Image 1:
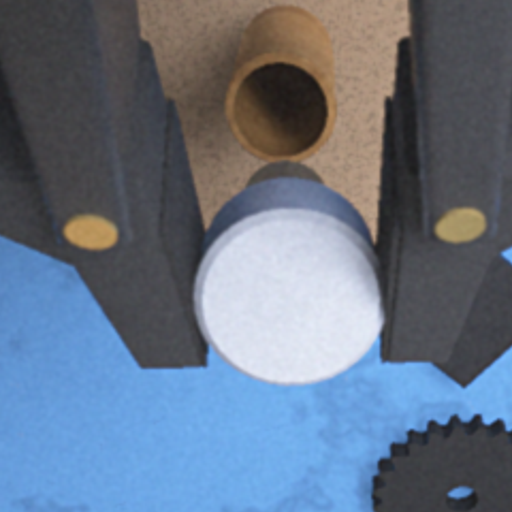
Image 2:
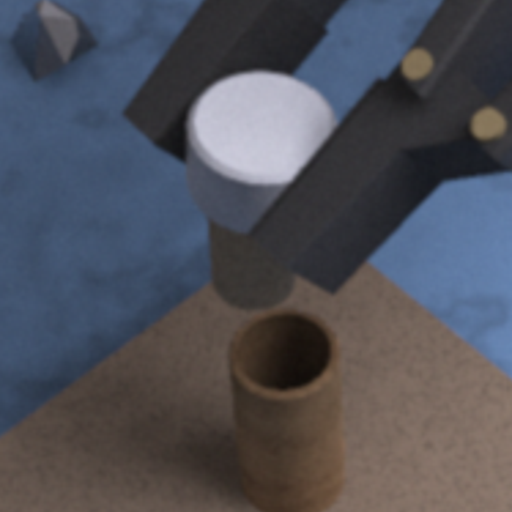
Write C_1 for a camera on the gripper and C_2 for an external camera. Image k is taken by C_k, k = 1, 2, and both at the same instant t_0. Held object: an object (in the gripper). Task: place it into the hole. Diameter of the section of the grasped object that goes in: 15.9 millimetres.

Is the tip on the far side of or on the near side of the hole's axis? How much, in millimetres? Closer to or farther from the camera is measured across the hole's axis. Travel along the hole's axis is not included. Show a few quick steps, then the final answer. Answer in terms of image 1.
Image 1: tip at (286, 204), hole at (281, 111)
Image 2: tip at (253, 278), hole at (284, 352)
Let g be the gap along the axis, d the offset away from image 1's camera, and s the offset to the right in image 1
s ≈ 2.0 mm
In image 1 it looks 13.2 mm out along the axis: 0.29 g + 0.96 d - 0.02 s = 13.2
In image 2 it looks 12.2 mm out along the axis: 0.59 g - 0.39 d - 0.71 s = 12.2
Solving: g = 26.8 mm, d = 5.7 mm
=> Far side, 5.7 mm
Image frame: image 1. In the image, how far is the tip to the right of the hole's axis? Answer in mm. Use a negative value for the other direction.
2.0
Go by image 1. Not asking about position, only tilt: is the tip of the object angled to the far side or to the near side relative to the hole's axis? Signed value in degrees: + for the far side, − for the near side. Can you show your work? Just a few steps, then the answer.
If it were straight, the object would be seen about 22° from end-on
It's seen about 18° from end-on
Its tail end leans 22 - 18 = 4° to the near side, so its tip points to the far side
=> 4
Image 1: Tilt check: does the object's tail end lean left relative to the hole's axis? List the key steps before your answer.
Tip at (286, 204)
30 mm back along its center line: (290, 280)
If it were straight, that would be at (279, 298)
The difference has a component of 9.0 px right
At about 8.18 px/mm, that's 9.0 / 8.18 = 1.1 mm
Its tail end leans asin(1.1 / 30) = 2° that way, so its tip points left
=> No
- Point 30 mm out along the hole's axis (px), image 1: (274, 173)
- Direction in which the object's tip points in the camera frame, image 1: [-0.09, -0.50, 0.86]
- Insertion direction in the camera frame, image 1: [-0.04, -0.57, 0.82]
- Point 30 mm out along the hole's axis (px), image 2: (276, 242)
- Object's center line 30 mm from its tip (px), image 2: (261, 155)
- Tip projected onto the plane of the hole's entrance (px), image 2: (261, 375)
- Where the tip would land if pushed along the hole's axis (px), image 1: (289, 145)
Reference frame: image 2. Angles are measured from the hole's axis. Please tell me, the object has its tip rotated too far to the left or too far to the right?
Too far to the left.
